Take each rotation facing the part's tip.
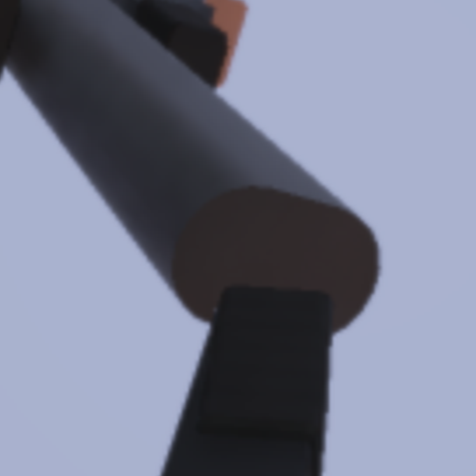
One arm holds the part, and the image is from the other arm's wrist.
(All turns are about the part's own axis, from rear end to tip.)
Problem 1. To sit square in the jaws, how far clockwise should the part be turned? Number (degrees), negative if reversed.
-5.2
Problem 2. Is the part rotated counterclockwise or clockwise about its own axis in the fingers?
Clockwise
